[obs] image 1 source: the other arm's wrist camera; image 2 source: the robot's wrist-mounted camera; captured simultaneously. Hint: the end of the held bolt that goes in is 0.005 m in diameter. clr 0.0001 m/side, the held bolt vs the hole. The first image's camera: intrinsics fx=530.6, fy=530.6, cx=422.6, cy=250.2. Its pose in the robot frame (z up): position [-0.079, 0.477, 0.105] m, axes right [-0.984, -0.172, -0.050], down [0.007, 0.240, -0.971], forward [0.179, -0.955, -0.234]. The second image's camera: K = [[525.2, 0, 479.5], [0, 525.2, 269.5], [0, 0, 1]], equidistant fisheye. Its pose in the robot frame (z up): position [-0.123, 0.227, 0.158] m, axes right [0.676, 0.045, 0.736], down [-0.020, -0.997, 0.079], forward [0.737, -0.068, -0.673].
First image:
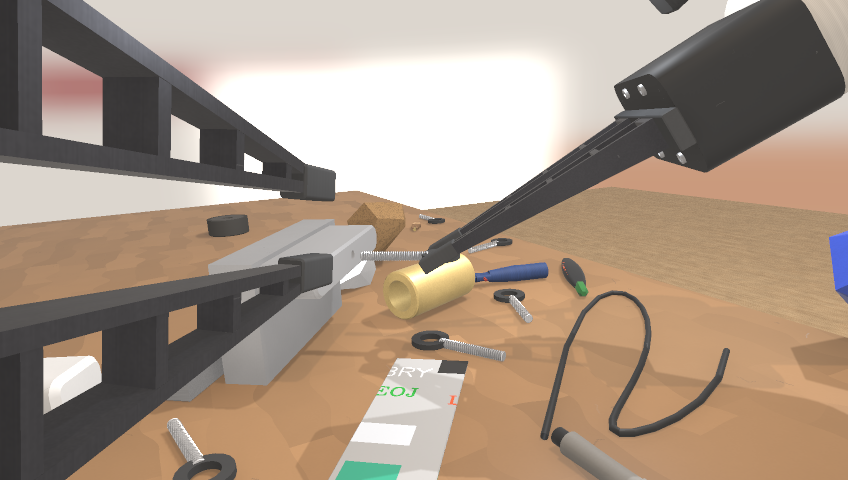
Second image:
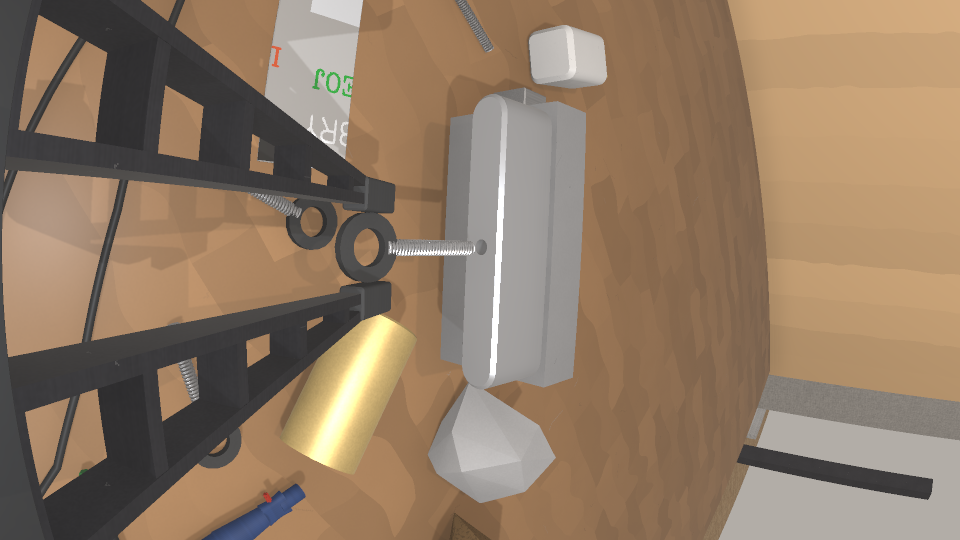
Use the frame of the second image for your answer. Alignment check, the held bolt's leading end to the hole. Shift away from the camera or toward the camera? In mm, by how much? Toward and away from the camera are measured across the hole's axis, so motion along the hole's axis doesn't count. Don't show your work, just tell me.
toward, 0.6 mm
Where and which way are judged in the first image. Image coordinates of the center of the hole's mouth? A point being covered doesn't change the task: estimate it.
(352, 255)
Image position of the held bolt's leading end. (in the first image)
(361, 256)
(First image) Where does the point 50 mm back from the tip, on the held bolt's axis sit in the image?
(458, 255)
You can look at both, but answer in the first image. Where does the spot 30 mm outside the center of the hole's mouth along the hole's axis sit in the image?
(409, 255)
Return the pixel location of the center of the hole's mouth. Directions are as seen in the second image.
(481, 247)
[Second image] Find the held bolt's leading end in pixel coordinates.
(470, 248)
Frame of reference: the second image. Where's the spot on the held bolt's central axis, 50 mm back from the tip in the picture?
(339, 247)
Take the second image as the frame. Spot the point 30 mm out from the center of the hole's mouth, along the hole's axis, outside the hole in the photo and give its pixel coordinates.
(411, 246)
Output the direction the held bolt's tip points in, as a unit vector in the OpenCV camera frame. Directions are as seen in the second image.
[0.68, -0.02, 0.74]
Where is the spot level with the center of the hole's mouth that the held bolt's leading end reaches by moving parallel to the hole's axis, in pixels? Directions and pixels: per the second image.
(479, 248)
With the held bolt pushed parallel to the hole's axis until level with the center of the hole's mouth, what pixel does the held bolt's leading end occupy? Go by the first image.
(353, 256)
